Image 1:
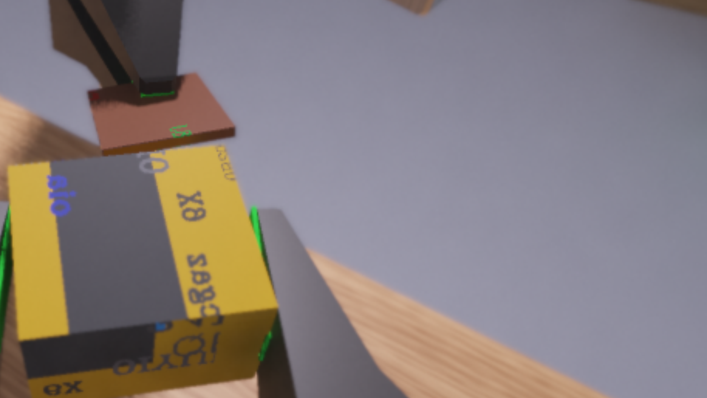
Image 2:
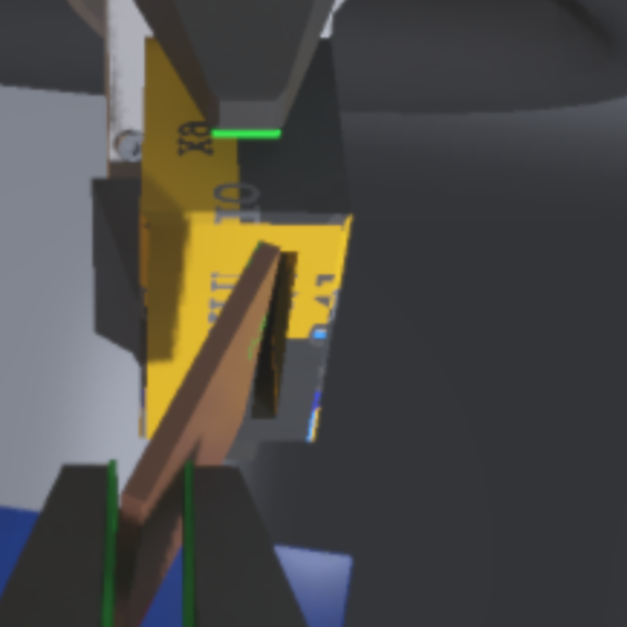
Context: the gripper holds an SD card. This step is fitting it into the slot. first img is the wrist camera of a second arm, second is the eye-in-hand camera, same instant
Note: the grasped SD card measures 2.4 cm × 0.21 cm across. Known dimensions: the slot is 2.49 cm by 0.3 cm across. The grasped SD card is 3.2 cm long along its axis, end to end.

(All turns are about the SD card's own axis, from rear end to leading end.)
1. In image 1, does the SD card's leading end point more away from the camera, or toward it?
toward
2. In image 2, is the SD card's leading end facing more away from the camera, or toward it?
away
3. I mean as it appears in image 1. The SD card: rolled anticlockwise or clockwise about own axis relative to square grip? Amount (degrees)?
anticlockwise, 5°
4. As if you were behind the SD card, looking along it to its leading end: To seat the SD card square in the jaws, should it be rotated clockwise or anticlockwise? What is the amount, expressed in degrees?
anticlockwise, 5°
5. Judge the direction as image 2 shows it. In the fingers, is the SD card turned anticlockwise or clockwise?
clockwise
